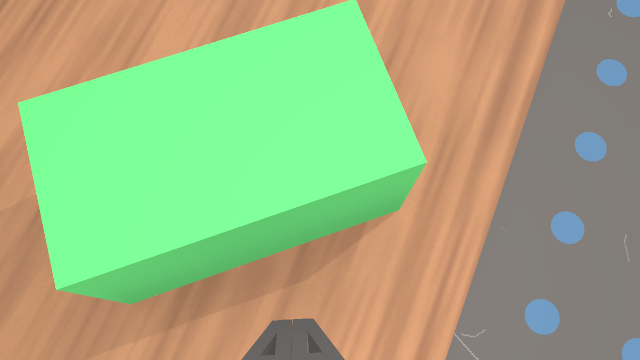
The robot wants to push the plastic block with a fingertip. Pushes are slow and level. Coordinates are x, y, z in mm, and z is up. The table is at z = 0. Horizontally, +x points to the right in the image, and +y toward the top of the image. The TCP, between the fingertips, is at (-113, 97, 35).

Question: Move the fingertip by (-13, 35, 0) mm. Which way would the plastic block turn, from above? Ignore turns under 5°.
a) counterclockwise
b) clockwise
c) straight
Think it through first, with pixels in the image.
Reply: The push goes from (293, 332) to (244, 188).
In the image, it goes mostly up.
The center of mass is at (234, 163). Projected to the push's height, it's at (227, 149).
The push's line passes through the center of mass.
Pushing up, through the center of mass, slides it with almost no turn.
Answer: c
